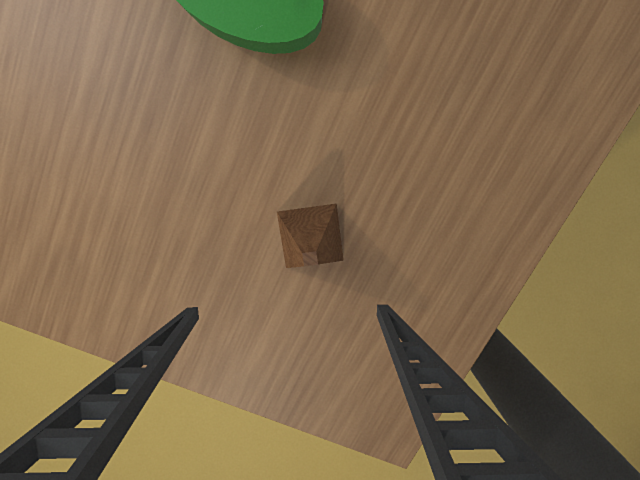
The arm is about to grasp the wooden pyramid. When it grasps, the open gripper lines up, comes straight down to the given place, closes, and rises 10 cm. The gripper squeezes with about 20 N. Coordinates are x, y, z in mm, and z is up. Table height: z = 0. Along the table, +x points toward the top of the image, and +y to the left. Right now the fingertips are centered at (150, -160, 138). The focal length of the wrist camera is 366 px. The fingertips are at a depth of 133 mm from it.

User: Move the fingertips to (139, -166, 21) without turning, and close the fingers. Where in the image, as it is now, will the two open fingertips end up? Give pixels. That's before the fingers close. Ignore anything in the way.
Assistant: (260, 250) and (356, 249)

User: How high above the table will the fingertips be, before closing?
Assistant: 21 mm

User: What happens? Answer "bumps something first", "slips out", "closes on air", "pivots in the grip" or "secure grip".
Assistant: secure grip

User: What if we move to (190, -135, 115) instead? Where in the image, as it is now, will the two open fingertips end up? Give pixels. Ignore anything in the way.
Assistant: (143, 194) and (308, 193)

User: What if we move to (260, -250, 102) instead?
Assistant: (436, 8) and (602, 7)

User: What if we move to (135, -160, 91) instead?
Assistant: (229, 298) and (359, 296)

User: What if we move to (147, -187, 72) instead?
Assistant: (286, 263) and (406, 261)
